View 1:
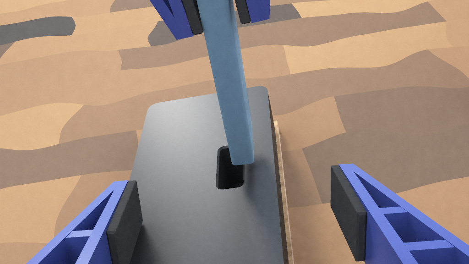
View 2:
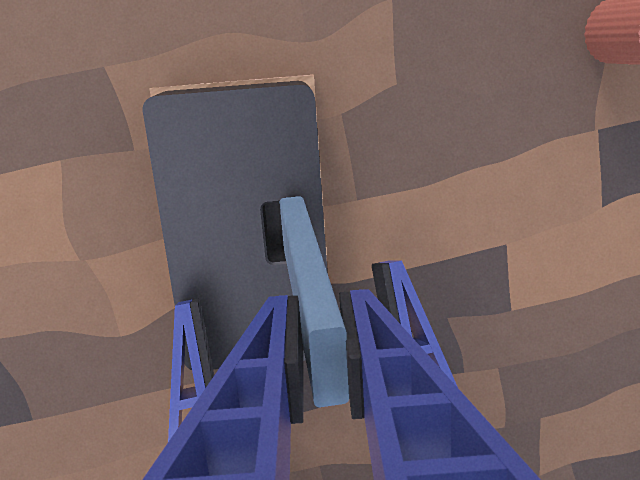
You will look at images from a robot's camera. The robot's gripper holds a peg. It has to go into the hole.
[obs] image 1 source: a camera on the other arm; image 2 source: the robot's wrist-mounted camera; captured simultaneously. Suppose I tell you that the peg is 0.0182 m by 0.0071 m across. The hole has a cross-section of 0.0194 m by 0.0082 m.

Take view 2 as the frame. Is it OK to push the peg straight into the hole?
No. Swing the peg's tail end 4° to the left and 6° toward the viewer, pivoting on its tip. Move the peg 4.8 mm to the left and 4.0 mm away from the viewer. Then push it straight in.
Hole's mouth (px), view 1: [230, 165]
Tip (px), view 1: [242, 143]
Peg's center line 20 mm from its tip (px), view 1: [233, 97]
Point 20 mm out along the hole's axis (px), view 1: [217, 118]
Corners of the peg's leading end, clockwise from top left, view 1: [231, 124], [251, 122], [254, 163], [231, 165]
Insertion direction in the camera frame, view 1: [0.20, 0.76, 0.62]
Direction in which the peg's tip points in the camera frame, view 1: [0.14, 0.69, 0.71]
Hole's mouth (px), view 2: [278, 233]
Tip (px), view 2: [293, 225]
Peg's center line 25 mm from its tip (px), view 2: [303, 263]
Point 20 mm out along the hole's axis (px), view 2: [278, 255]
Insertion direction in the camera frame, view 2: [-0.07, -0.32, 0.95]
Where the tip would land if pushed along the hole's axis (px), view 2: [293, 220]
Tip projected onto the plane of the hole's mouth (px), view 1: [245, 155]
